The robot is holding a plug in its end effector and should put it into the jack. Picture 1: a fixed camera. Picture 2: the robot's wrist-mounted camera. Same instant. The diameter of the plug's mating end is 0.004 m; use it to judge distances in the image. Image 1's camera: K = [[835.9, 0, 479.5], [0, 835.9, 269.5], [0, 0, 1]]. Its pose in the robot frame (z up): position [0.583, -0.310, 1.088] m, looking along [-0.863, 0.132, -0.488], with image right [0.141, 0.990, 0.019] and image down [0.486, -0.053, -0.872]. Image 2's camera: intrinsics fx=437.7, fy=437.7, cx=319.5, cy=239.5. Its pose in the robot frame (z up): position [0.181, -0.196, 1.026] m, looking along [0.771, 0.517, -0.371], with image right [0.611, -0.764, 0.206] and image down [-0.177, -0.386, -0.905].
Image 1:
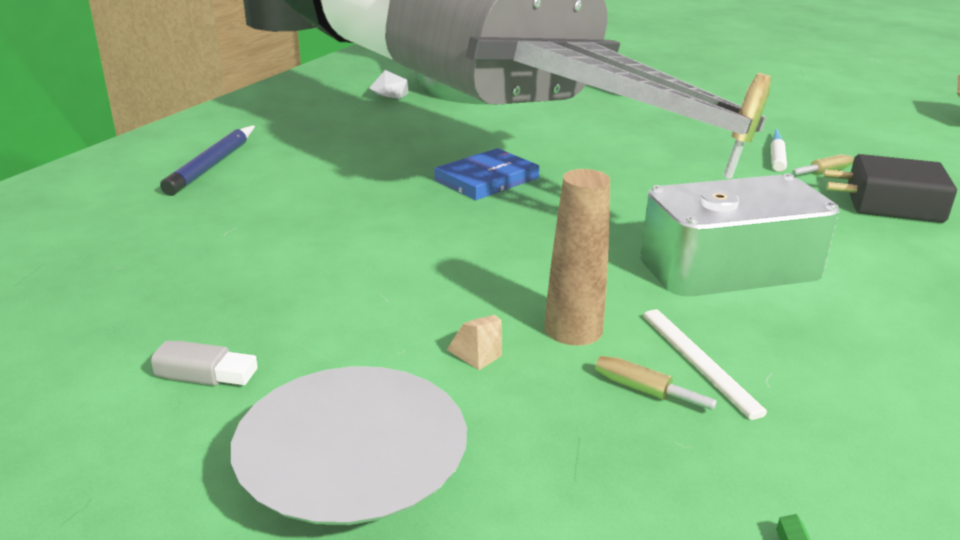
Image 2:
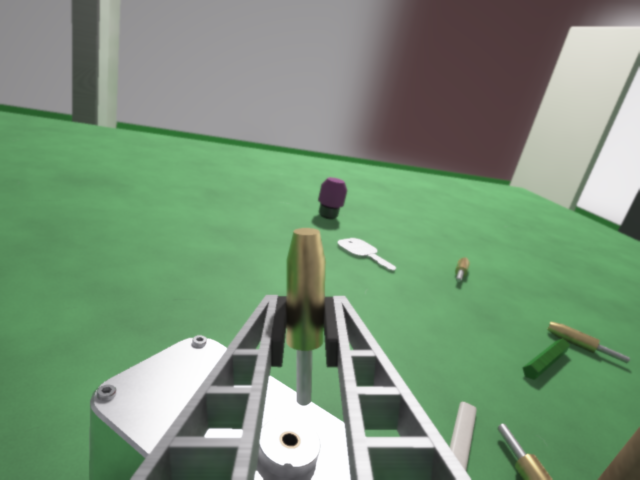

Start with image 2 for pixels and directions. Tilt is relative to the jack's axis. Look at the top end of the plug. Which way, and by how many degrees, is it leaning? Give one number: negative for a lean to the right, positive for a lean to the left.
+11°

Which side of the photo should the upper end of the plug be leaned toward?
The right.

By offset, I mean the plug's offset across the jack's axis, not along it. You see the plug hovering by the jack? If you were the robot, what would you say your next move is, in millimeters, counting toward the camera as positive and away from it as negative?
+2.8 mm

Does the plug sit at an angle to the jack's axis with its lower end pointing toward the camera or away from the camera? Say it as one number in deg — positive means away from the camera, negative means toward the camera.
-4
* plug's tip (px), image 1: [727, 177]
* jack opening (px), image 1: [719, 196]
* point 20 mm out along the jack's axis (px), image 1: [727, 154]
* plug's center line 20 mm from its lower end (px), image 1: [742, 134]
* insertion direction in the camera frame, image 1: [-0.02, 0.87, 0.49]
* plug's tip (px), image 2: [303, 402]
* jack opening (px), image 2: [290, 439]
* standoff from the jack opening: 10.6 mm
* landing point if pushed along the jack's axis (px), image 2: [296, 433]
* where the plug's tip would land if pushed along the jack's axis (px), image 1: [723, 198]

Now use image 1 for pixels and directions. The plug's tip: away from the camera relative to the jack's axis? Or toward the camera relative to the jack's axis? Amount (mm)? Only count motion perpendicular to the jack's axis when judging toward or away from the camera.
2.5 mm toward
